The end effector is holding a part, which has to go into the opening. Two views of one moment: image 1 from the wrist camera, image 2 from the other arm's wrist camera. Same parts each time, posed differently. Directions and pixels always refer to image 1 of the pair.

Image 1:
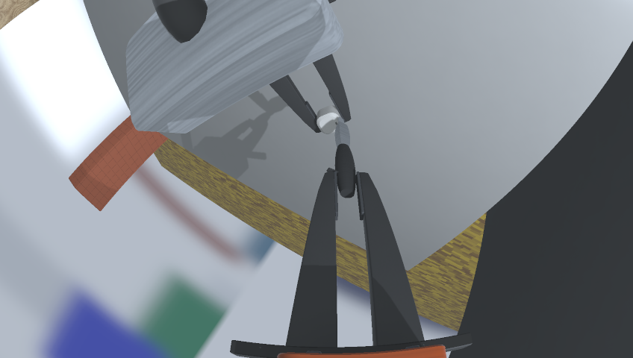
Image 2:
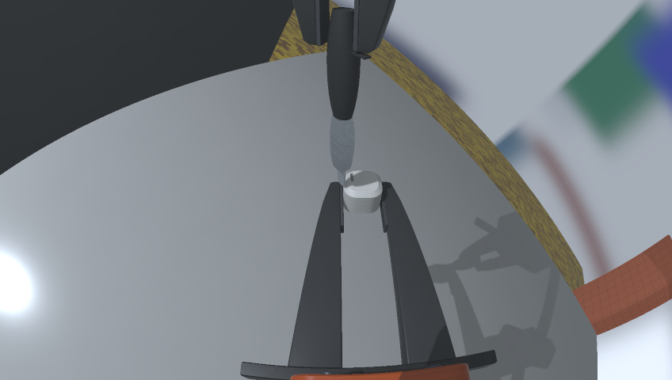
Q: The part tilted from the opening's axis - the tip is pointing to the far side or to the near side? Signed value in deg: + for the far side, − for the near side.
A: 0
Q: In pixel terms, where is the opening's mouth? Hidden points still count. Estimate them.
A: (337, 124)
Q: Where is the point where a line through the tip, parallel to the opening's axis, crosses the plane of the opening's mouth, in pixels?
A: (340, 117)
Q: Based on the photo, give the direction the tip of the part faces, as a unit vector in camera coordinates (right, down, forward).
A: [0.03, -0.70, 0.72]

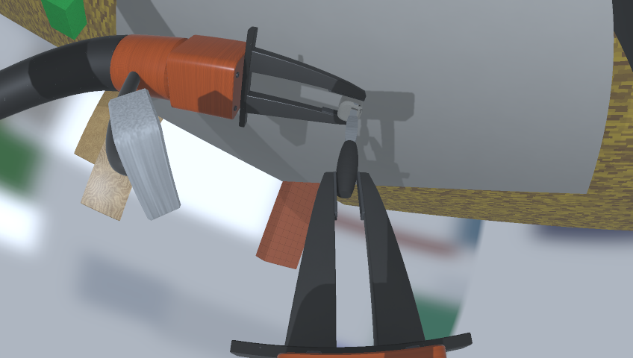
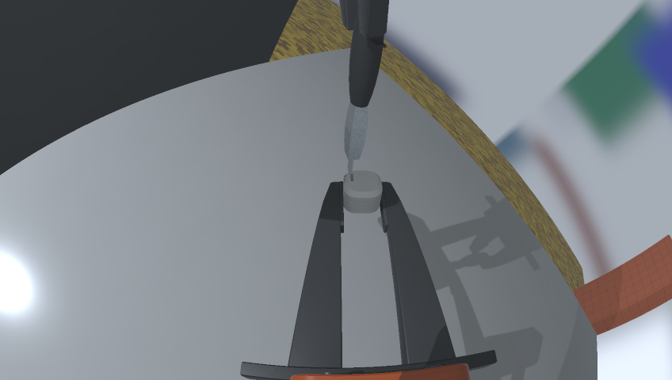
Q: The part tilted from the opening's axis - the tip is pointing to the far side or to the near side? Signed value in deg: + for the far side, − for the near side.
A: -4
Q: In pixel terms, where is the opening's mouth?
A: (354, 109)
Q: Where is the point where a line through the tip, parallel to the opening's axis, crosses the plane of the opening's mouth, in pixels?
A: (353, 107)
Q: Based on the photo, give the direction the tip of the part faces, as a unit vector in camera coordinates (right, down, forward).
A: [0.16, -0.77, 0.62]

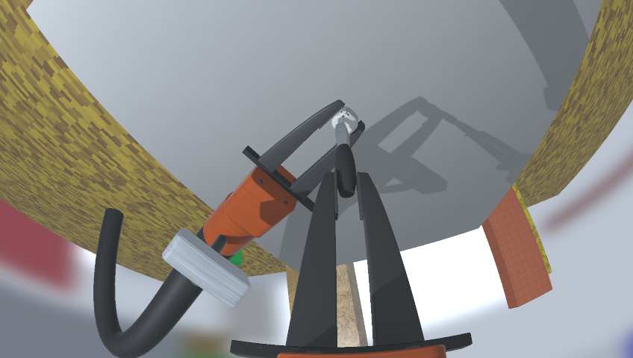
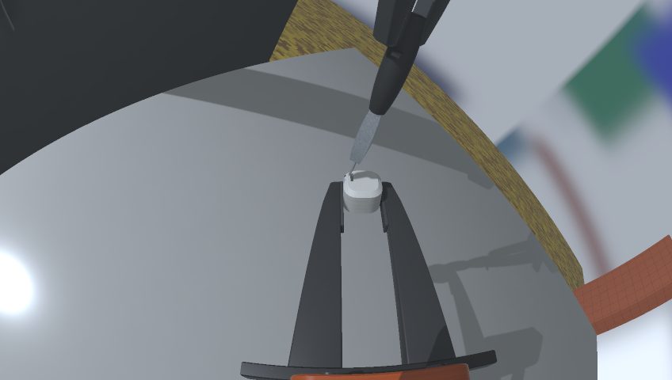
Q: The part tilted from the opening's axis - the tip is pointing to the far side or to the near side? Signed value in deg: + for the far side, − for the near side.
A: -9
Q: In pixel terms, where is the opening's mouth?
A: (341, 117)
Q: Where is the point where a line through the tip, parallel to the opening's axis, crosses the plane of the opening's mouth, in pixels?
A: (340, 116)
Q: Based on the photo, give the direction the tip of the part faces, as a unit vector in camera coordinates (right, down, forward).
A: [0.03, -0.70, 0.72]

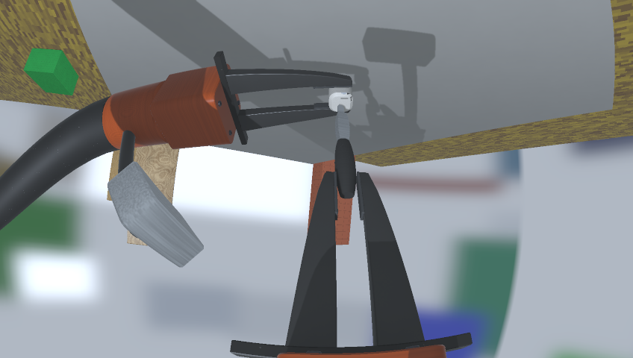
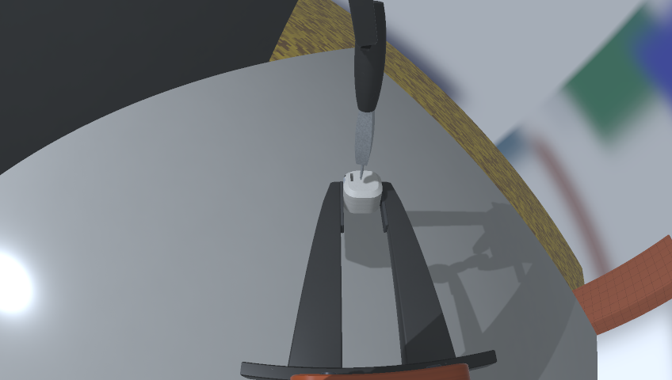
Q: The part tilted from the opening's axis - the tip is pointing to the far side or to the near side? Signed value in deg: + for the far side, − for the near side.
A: 0
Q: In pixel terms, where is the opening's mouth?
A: (344, 98)
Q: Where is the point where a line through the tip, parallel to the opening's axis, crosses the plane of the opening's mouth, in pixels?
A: (340, 103)
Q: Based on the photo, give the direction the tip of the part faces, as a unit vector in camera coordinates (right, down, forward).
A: [0.01, -0.81, 0.59]

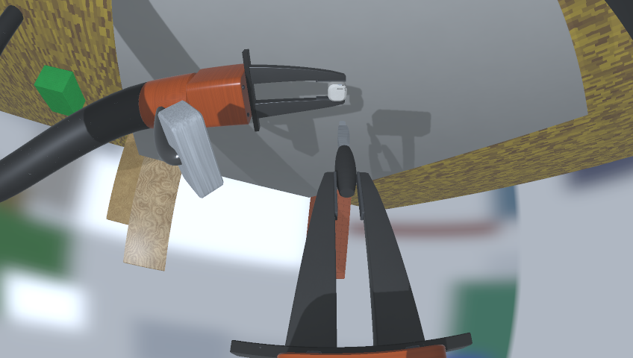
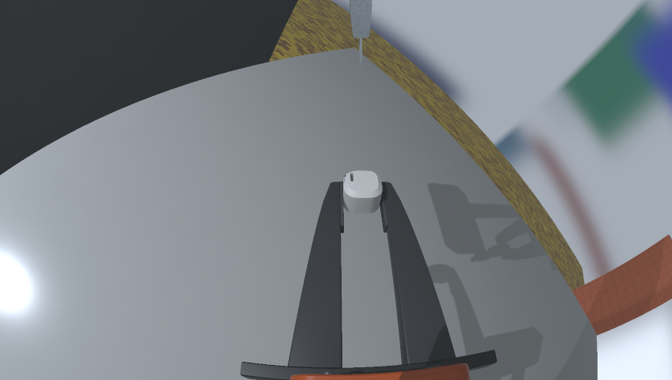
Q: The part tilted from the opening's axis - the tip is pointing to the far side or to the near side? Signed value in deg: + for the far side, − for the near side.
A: 2
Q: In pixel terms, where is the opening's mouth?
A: (340, 88)
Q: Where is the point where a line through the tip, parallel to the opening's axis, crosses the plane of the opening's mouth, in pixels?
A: (338, 89)
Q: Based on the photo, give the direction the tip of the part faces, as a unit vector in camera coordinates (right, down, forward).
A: [0.05, -0.67, 0.74]

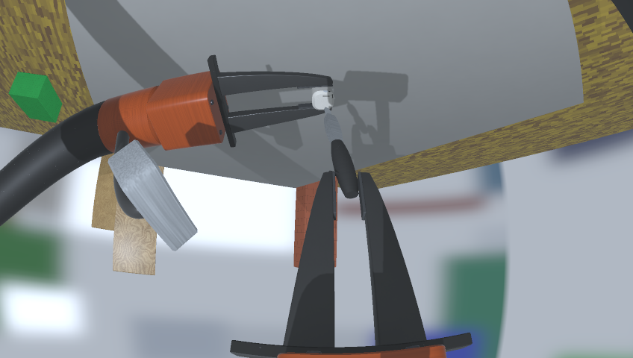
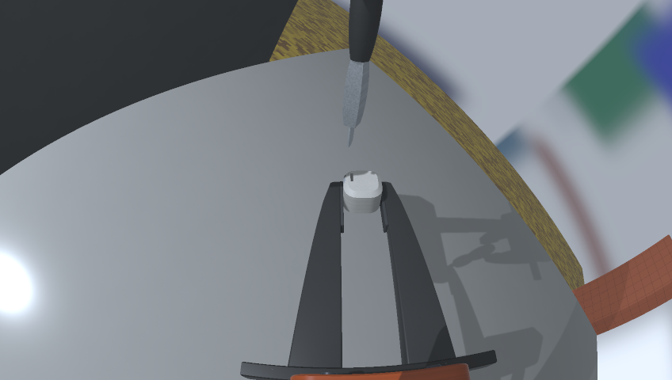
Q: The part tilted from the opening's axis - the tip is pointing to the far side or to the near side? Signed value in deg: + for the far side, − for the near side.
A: -5
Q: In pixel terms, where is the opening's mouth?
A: (326, 96)
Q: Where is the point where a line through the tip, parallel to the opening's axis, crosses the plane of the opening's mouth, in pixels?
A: (324, 94)
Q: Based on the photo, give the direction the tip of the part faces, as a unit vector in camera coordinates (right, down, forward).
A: [-0.15, -0.78, 0.60]
